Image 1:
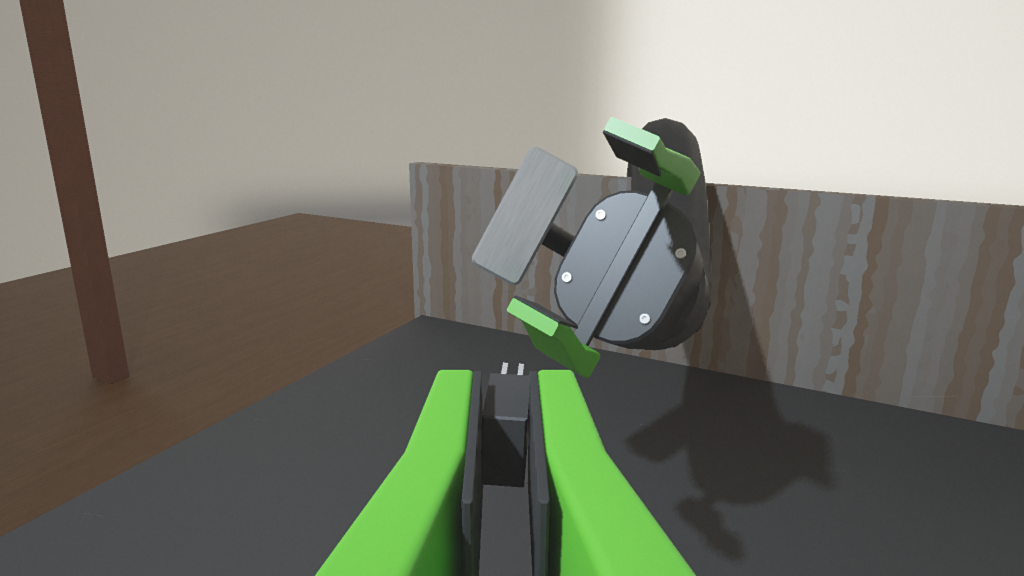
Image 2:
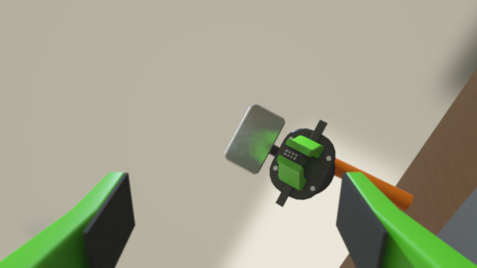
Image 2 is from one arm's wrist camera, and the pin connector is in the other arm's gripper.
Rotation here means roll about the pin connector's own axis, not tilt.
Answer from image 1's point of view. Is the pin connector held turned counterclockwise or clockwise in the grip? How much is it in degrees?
clockwise, 2°
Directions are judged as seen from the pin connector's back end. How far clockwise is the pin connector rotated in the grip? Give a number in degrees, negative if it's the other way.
+2
